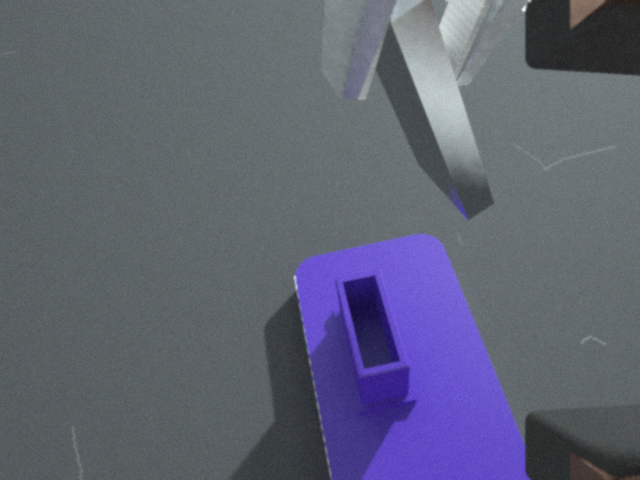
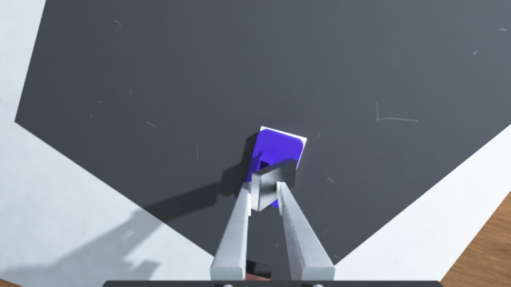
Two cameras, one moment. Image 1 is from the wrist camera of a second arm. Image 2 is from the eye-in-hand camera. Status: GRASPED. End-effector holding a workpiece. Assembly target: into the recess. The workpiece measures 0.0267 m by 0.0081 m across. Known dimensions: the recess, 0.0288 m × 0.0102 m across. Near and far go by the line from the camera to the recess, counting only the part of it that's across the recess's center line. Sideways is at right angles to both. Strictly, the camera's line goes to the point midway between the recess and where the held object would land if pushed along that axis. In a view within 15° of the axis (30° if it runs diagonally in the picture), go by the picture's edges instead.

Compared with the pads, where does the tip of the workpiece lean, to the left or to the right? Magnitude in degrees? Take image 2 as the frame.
Right, 33°

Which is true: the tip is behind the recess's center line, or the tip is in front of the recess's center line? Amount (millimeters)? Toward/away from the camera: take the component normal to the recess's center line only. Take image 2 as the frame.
In front, 27.8 mm

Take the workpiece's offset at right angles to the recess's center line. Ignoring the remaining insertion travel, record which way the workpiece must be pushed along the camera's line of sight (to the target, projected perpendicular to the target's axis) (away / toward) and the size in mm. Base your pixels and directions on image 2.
Away, 27.8 mm

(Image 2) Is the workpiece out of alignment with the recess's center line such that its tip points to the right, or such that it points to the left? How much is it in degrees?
Right, 19°

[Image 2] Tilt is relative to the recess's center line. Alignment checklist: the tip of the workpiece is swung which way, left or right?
right

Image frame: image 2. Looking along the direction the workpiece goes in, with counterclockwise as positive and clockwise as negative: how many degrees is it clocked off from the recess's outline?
13°

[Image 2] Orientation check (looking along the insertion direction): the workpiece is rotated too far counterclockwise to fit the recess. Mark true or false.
True

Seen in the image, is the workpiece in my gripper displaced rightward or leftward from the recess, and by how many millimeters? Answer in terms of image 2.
Rightward, 27.4 mm

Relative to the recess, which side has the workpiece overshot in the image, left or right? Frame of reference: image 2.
Right

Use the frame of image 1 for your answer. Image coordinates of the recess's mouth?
x=369, y=319

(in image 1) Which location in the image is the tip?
x=454, y=184

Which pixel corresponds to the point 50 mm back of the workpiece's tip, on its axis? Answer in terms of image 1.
x=399, y=42

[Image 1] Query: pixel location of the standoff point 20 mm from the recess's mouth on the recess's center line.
x=366, y=281

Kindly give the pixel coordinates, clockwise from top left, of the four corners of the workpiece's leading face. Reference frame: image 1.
x=423, y=166, x=441, y=154, x=490, y=205, x=469, y=218

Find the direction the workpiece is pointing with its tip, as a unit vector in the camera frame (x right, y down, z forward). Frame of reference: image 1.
[0.42, 0.53, 0.74]

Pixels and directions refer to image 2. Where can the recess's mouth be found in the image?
x=261, y=173

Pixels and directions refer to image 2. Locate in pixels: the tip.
x=292, y=171

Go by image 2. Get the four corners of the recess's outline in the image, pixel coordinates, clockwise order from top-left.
x=260, y=160, x=269, y=163, x=262, y=185, x=254, y=182

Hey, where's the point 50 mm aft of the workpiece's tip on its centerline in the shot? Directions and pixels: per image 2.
x=265, y=186

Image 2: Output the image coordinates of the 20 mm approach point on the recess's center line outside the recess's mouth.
x=256, y=180

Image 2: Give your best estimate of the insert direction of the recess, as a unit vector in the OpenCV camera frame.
[0.28, -0.25, 0.93]

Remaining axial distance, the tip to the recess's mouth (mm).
22.7 mm

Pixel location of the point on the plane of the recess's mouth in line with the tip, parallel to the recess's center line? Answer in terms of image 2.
x=294, y=163

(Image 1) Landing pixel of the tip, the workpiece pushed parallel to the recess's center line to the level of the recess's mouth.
x=448, y=233

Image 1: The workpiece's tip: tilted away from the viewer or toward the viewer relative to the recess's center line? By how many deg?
Away, 4°

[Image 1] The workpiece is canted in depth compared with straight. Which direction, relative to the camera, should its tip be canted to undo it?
Toward the camera
